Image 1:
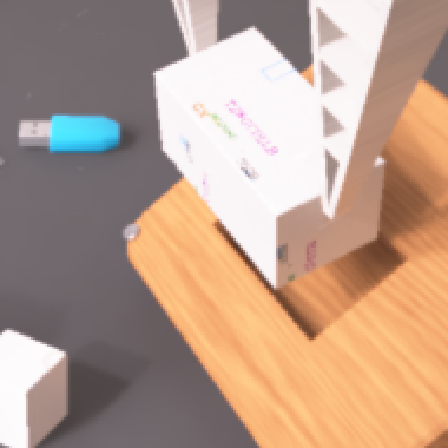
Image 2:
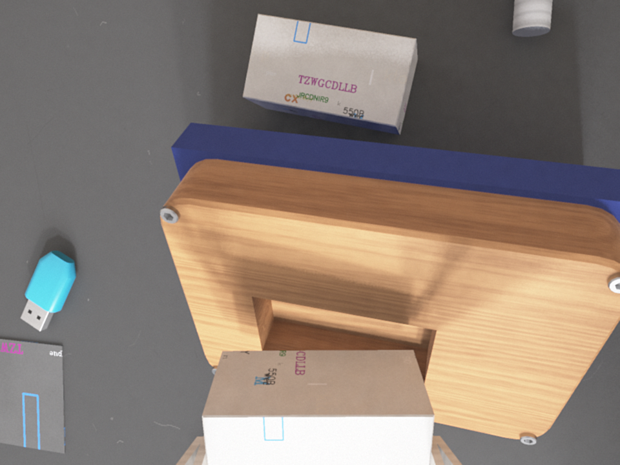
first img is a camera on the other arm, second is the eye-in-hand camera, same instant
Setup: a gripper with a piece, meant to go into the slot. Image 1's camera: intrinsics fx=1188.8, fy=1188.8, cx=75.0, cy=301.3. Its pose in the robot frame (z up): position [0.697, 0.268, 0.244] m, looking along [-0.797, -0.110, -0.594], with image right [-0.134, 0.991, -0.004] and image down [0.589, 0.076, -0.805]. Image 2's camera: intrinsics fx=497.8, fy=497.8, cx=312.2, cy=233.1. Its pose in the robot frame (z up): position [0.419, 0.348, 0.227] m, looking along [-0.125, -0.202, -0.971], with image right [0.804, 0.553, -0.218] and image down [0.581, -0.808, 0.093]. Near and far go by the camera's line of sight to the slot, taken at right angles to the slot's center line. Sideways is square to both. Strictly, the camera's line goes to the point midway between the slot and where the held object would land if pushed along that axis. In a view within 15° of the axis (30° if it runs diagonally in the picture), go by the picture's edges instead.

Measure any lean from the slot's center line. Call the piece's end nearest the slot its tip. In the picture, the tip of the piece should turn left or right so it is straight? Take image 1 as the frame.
right
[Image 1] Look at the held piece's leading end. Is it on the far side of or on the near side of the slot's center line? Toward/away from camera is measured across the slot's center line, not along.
Far side
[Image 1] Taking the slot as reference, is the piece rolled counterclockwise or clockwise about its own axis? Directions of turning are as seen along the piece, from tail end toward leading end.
Counterclockwise
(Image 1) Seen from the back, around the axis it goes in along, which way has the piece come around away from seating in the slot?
Counterclockwise
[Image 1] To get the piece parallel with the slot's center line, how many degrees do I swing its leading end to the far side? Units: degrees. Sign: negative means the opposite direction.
-14
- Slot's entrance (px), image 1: (302, 240)
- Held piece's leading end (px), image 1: (265, 192)
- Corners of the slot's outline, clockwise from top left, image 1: (211, 224), (296, 150), (408, 259), (310, 342)
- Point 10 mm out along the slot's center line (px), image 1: (285, 219)
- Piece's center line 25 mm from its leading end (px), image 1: (264, 124)
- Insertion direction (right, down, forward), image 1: [0.58, 0.51, 0.63]
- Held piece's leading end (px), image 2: (317, 390)
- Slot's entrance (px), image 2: (340, 341)
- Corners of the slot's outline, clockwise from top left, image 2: (251, 296), (436, 330), (424, 384), (262, 351)
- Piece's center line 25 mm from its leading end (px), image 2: (318, 453)
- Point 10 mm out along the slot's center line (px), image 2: (333, 368)
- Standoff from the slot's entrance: 19.1 mm
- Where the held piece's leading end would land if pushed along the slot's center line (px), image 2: (331, 339)
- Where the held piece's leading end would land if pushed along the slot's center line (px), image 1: (299, 233)
